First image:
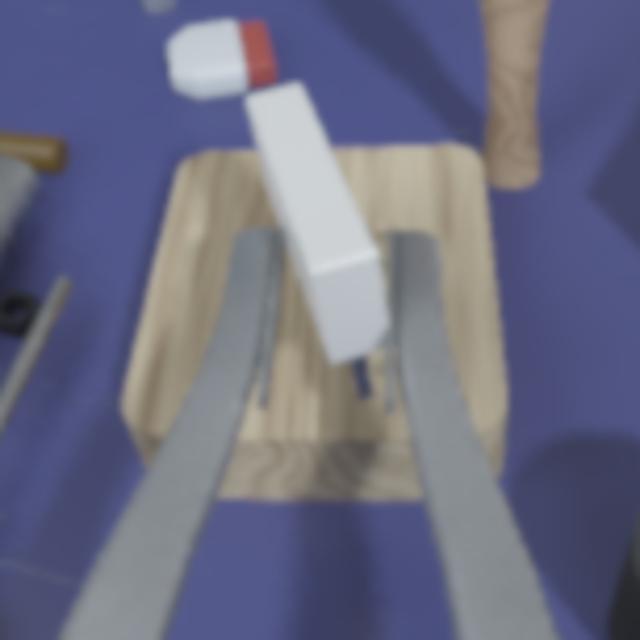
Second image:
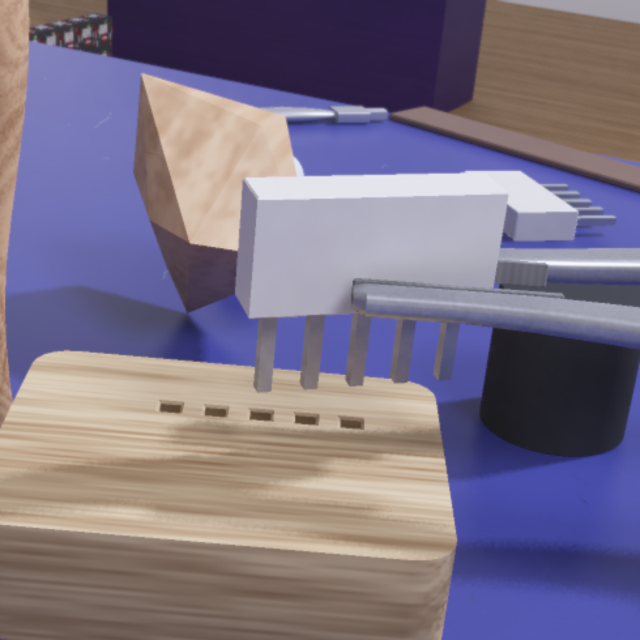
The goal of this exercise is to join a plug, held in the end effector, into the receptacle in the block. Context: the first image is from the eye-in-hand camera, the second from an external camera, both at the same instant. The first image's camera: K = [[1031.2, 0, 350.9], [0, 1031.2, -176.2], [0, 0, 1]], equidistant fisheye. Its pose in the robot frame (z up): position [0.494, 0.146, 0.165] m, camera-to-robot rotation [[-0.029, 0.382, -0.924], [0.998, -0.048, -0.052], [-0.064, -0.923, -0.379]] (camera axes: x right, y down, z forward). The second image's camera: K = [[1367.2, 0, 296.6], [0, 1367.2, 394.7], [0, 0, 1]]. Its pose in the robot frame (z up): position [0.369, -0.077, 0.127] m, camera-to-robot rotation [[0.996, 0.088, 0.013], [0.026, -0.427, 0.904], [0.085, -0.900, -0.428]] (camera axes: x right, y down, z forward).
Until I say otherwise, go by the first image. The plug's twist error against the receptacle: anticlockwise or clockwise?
The twist error is anticlockwise.
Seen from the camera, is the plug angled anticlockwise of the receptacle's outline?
Yes
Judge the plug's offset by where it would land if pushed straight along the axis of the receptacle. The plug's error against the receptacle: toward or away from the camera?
Toward
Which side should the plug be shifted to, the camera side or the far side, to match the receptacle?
The far side, 15 mm.
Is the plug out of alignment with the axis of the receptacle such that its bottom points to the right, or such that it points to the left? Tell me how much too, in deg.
3.3° right
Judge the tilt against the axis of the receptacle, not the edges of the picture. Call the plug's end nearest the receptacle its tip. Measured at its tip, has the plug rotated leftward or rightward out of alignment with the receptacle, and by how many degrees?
Rightward, 3.3°
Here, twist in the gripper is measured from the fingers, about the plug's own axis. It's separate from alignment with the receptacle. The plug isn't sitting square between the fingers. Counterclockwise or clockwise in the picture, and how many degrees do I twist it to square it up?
Clockwise, 18.2°
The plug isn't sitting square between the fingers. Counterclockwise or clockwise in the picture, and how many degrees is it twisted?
Counterclockwise, 18.2°
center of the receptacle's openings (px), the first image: [384, 296]
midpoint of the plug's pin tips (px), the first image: [336, 321]
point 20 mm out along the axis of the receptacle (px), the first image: [379, 220]
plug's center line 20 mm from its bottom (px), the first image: [318, 239]
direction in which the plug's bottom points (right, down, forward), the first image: [0.12, 0.92, 0.38]
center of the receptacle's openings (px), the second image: [260, 414]
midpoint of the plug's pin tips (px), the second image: [354, 382]
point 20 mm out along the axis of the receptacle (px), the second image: [269, 309]
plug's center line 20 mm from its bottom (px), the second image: [366, 273]
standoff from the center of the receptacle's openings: 11 mm
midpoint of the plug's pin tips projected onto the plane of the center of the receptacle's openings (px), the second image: [347, 441]
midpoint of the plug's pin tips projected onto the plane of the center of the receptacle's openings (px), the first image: [340, 361]
